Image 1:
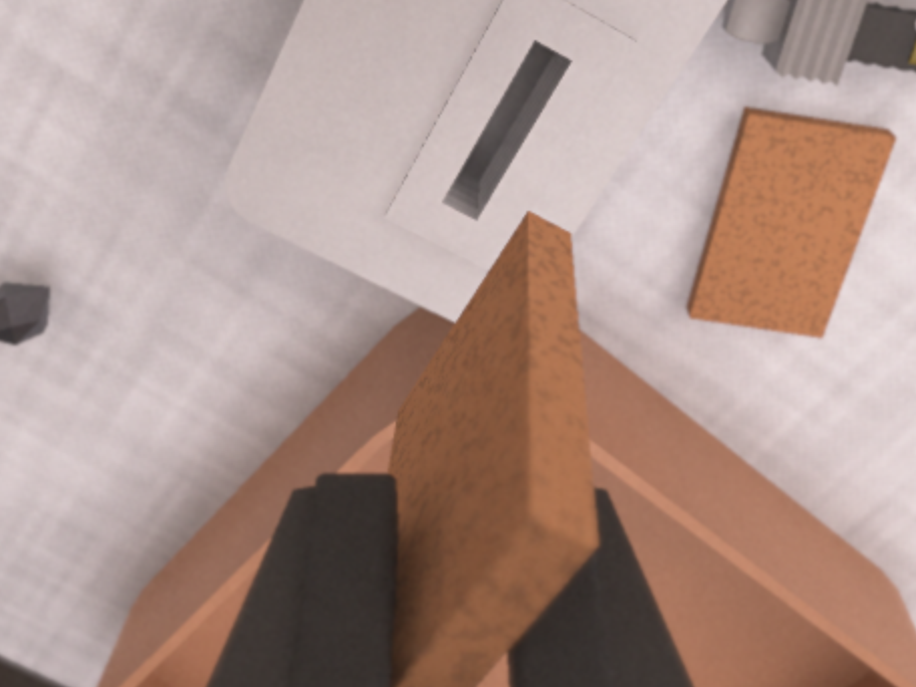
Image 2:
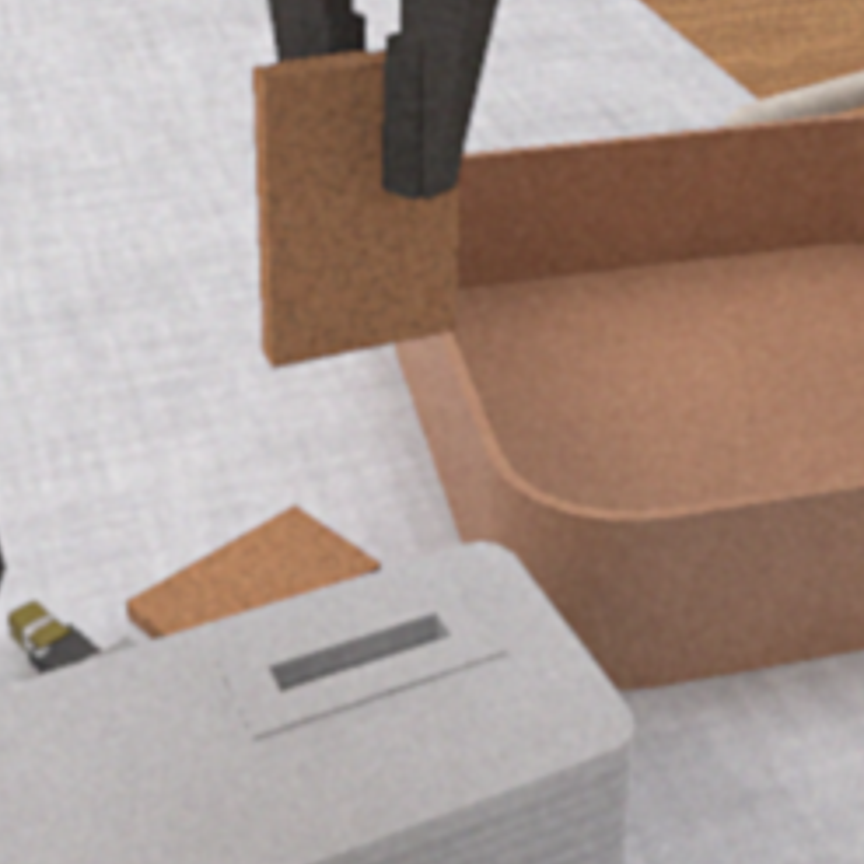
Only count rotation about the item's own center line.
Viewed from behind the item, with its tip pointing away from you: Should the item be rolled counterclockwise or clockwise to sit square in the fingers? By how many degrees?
Counterclockwise, 28 degrees
